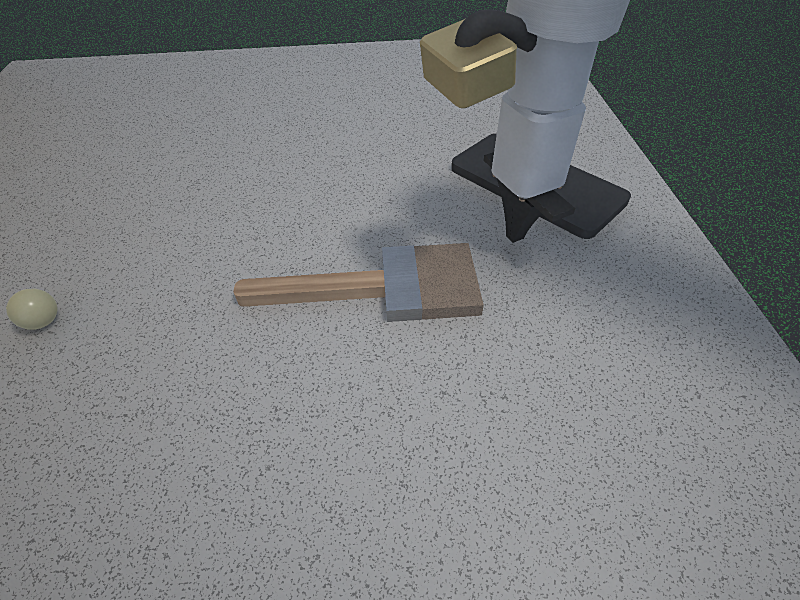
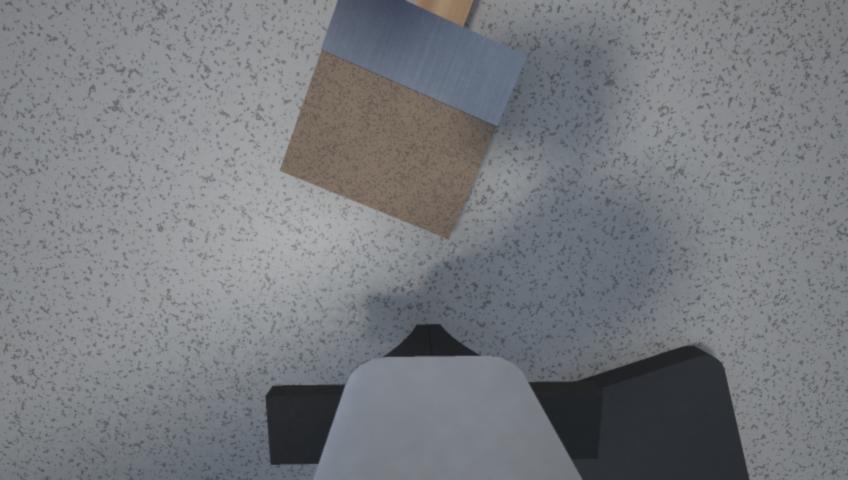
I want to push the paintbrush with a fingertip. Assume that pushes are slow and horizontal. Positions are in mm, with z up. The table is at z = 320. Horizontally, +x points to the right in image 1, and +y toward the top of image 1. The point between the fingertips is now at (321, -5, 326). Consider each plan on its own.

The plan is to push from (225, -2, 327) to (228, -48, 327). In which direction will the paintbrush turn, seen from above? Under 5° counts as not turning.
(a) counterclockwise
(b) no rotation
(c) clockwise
c

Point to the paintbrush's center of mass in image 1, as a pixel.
(389, 282)

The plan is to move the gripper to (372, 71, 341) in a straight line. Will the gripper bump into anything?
No

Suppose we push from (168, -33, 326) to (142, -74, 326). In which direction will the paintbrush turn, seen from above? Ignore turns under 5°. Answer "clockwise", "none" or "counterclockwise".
counterclockwise

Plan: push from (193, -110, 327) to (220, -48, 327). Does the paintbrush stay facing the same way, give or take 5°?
Yes.

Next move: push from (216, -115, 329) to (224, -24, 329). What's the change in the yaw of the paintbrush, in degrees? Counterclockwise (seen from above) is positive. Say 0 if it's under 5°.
31

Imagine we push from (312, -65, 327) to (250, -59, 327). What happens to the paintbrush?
It slides along with almost no turn.

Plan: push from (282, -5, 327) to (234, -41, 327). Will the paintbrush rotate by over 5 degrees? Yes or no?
Yes

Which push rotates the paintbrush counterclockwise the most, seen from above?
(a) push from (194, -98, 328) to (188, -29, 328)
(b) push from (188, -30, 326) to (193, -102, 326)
(b)
